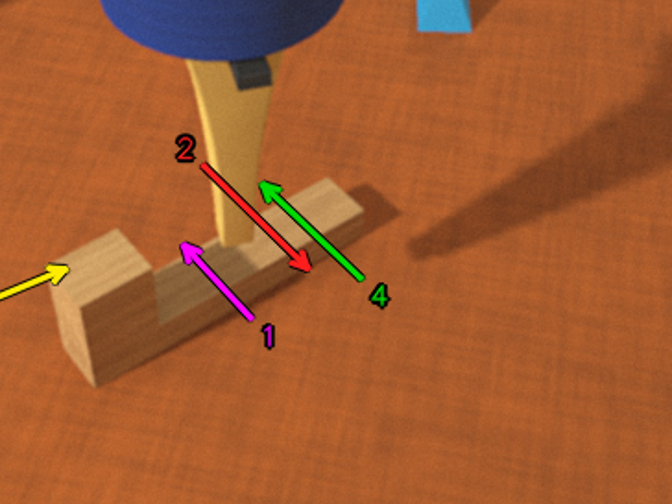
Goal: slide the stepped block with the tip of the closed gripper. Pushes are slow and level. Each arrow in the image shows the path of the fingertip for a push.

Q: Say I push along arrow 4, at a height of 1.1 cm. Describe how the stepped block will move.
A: It slides, and turns counterclockwise by about 30° (seen from above).
